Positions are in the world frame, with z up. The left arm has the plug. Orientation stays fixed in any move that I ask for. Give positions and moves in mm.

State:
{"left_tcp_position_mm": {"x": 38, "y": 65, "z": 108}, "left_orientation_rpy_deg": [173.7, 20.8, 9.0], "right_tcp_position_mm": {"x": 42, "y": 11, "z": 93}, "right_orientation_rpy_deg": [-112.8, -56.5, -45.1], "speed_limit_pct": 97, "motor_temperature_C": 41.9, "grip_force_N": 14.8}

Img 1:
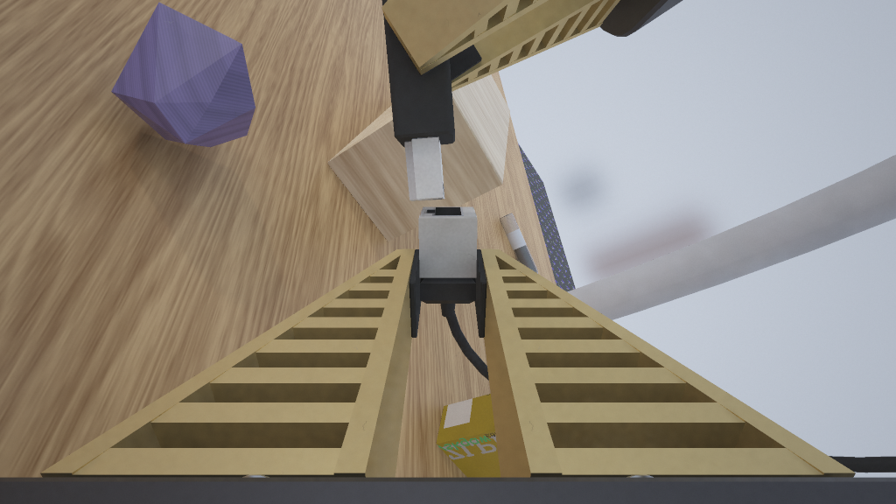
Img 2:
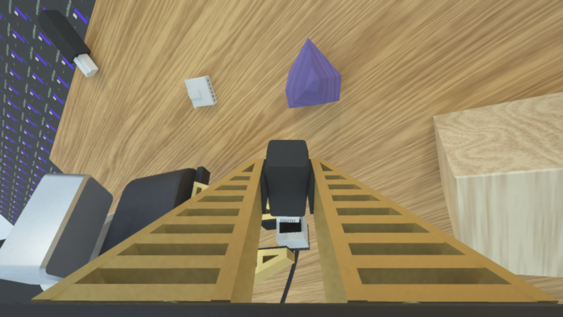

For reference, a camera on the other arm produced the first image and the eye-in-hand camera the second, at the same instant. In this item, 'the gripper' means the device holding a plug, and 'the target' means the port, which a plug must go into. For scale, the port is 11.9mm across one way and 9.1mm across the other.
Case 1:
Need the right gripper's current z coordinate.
93
